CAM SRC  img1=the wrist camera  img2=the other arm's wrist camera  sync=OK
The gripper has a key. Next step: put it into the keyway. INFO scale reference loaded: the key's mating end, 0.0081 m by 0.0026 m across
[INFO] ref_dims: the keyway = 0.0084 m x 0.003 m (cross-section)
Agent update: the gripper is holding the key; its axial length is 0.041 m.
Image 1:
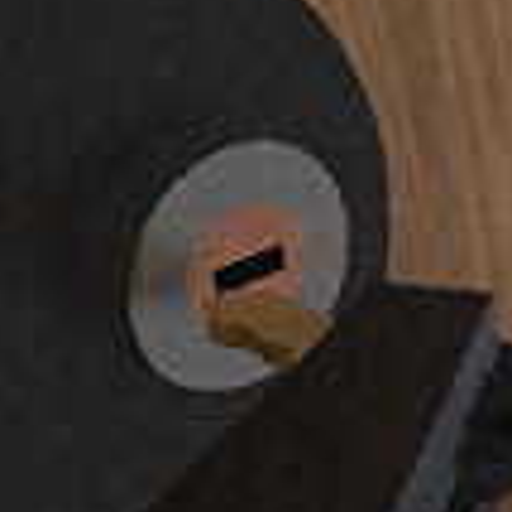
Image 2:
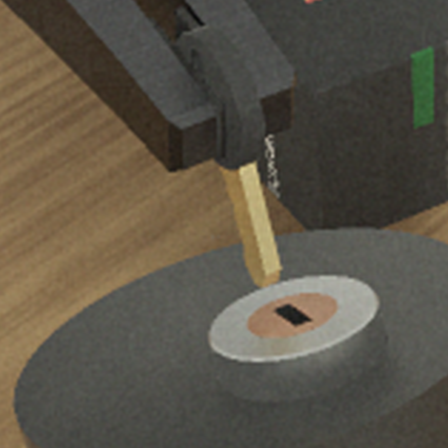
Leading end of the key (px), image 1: (215, 307)
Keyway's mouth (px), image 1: (249, 269)
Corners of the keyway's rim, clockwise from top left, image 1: (212, 270), (282, 242), (285, 268), (215, 297)
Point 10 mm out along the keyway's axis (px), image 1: (318, 300)
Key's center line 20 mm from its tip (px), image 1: (362, 377)
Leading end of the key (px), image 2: (266, 282)
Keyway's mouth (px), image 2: (292, 315)
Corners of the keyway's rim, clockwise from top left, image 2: (271, 310), (288, 303), (313, 319), (295, 327)
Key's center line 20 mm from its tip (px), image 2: (235, 162)
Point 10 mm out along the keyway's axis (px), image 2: (277, 255)
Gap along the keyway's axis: 3.4 mm
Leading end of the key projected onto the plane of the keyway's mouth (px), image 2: (271, 302)
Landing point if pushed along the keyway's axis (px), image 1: (192, 296)

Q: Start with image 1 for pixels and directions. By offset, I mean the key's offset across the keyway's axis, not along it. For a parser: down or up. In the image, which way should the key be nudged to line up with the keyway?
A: up

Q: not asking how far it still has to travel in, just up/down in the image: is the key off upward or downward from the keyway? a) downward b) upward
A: a

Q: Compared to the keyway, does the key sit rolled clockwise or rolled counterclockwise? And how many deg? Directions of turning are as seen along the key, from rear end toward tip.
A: 1.8 deg counterclockwise

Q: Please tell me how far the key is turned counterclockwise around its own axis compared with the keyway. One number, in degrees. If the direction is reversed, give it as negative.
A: 1.8

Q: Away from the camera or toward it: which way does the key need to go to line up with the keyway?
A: away
